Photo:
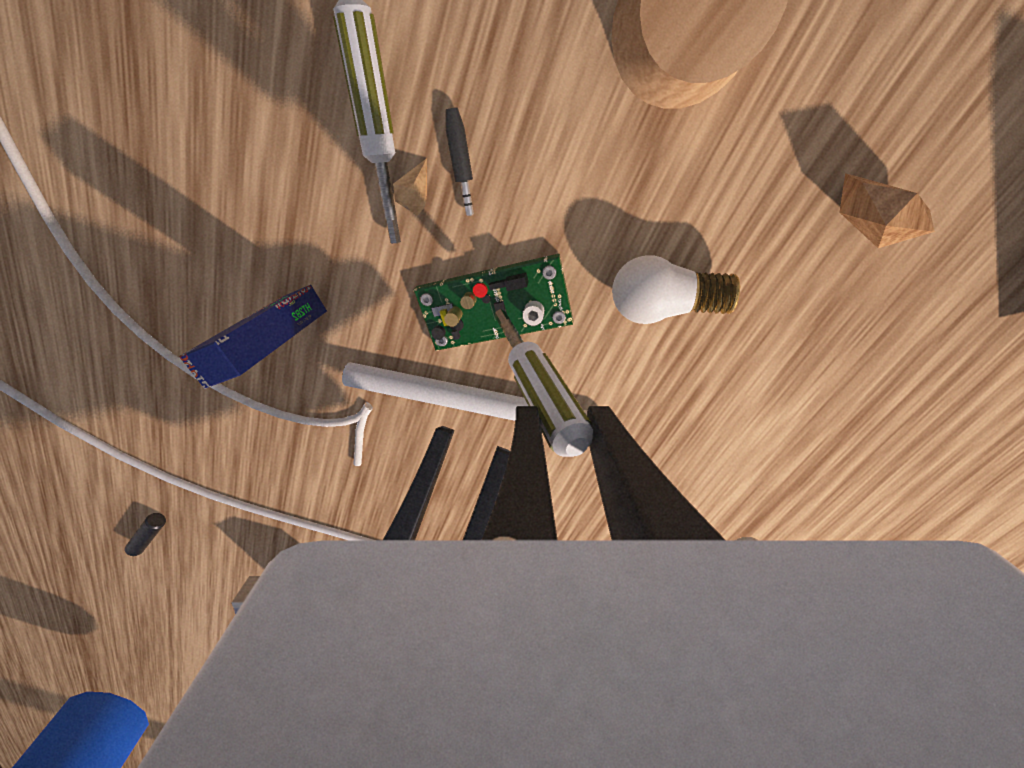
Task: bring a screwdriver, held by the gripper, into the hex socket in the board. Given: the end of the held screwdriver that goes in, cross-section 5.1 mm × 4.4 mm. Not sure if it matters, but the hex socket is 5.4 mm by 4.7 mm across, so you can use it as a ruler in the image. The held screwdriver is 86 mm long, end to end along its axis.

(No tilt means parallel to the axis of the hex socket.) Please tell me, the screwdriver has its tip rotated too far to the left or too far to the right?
Too far to the left.
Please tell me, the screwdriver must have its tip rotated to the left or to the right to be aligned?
To the right.
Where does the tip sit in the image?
(500, 314)
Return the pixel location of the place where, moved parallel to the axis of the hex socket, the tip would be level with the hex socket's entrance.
(502, 307)
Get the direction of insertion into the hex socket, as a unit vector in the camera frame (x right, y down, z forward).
[0.13, -0.49, 0.86]
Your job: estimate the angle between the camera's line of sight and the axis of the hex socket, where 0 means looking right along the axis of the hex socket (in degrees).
22
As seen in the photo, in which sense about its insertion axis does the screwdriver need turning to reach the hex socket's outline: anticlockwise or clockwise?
anticlockwise
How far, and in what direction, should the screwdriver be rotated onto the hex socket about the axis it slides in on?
16 degrees counterclockwise
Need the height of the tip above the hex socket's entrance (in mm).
8.3
